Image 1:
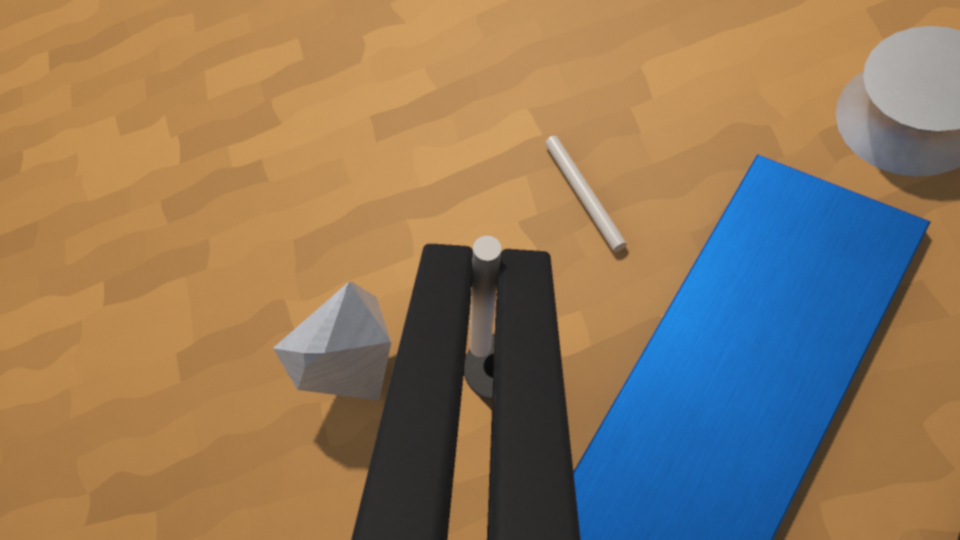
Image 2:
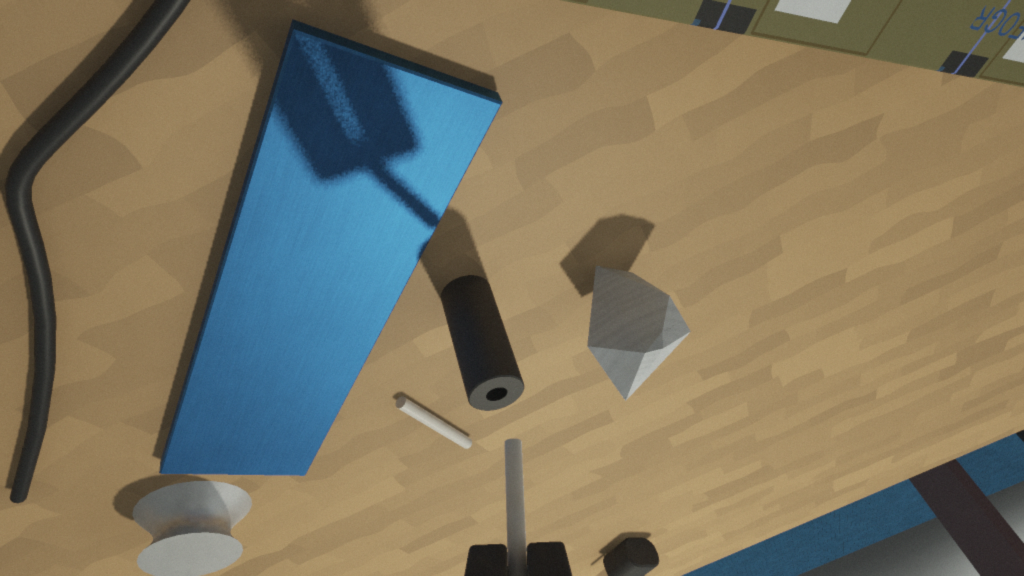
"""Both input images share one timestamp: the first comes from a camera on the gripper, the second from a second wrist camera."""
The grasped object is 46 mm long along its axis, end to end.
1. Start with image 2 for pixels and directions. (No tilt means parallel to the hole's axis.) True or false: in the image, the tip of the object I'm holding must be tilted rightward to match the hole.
False
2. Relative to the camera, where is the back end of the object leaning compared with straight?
Away from the camera
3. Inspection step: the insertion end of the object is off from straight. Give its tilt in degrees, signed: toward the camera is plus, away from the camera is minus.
3°
